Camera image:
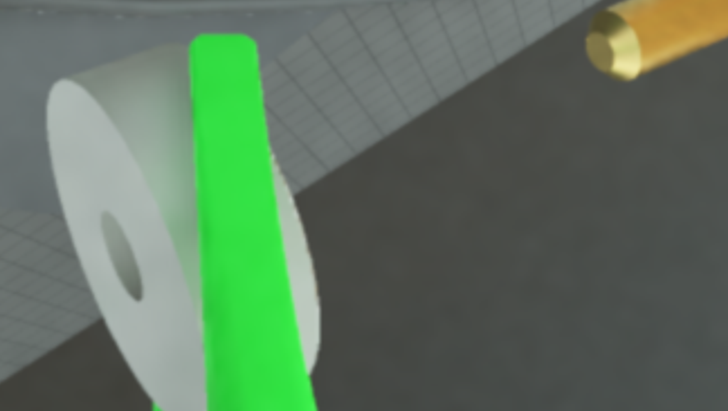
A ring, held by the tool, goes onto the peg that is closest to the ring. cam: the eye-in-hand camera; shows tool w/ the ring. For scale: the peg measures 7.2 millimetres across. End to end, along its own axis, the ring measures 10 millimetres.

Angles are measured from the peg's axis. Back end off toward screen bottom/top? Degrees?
Toward screen top, 2°
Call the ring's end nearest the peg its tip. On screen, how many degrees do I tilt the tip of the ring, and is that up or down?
2°, up
